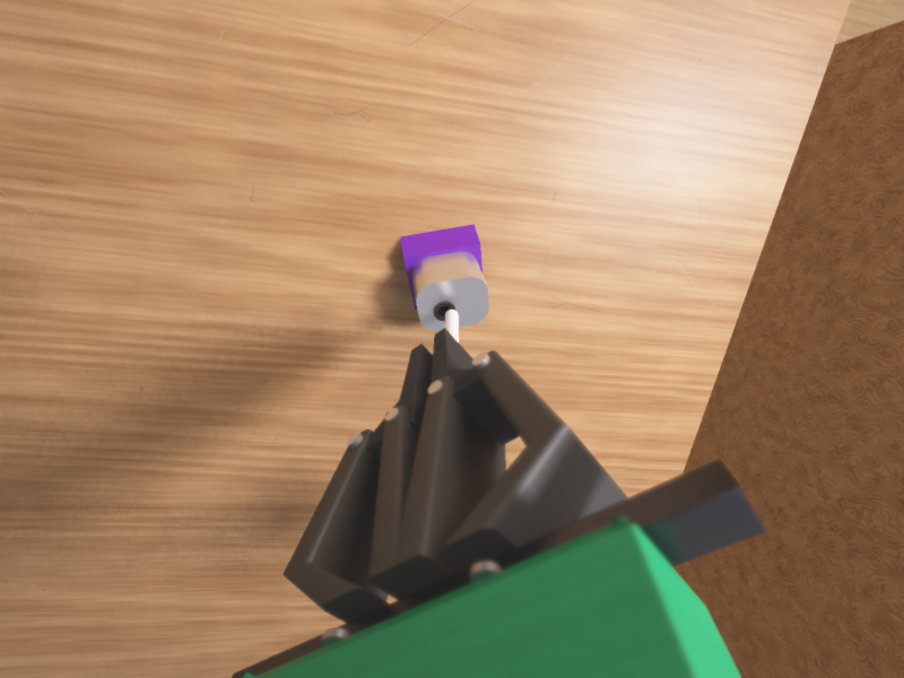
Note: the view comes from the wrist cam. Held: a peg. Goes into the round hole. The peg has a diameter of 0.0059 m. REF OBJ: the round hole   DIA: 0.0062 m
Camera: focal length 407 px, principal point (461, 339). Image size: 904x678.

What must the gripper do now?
Swing the peg's rear end 6.9° right and 12.2° away from the camera, pivoting on its tip. Shift the peg 2.7 mm left and 1.2 mm away from the camera. Then push it straight in.
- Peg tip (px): (451, 315)
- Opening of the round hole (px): (444, 312)
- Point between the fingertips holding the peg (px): (447, 360)
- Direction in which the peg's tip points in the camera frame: [-0.02, -0.51, 0.86]
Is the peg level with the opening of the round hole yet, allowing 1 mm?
No
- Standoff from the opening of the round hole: 4.8 mm
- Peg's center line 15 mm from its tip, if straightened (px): (457, 336)
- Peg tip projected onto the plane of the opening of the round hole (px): (450, 309)
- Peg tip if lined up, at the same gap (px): (446, 318)
